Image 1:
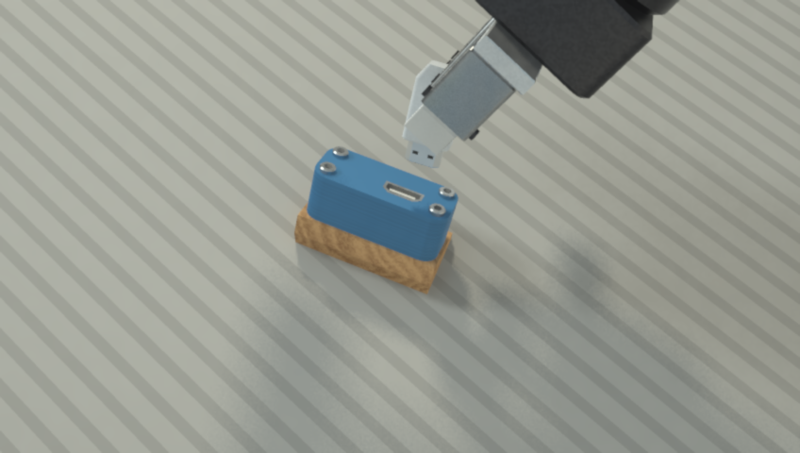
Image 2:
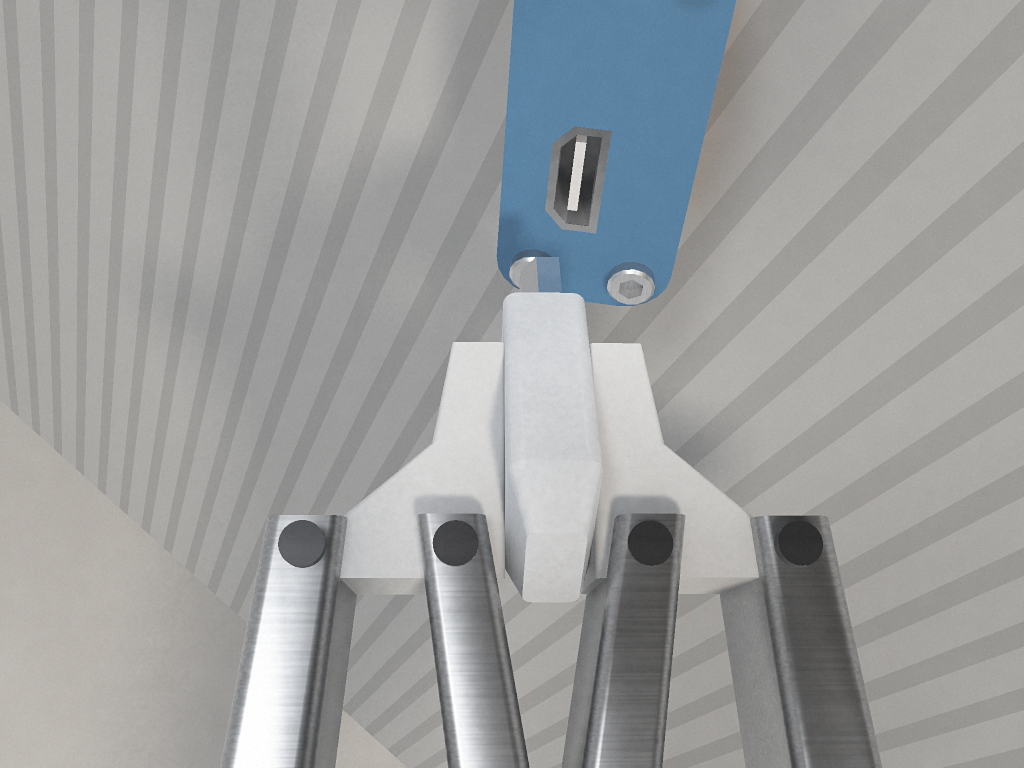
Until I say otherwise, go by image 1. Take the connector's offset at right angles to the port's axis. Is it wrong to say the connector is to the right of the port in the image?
No

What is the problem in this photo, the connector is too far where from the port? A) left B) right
B

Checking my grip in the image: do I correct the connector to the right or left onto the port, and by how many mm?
Left, 4 mm

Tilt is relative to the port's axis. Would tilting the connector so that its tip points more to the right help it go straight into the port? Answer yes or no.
no

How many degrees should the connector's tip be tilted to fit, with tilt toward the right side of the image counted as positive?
-1.6°

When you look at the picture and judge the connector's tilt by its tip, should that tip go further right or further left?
The tip should go further left.

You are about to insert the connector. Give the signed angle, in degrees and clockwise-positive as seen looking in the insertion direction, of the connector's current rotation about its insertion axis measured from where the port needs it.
-1.7°

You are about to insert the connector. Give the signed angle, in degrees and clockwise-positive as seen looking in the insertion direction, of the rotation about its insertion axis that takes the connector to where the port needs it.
+1.7°

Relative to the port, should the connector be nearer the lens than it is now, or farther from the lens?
Farther

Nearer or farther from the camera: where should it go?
farther

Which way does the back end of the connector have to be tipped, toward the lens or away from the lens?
Toward the lens

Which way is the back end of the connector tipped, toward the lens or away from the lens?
Away from the lens

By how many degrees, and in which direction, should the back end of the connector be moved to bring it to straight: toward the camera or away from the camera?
8.3°, toward the camera
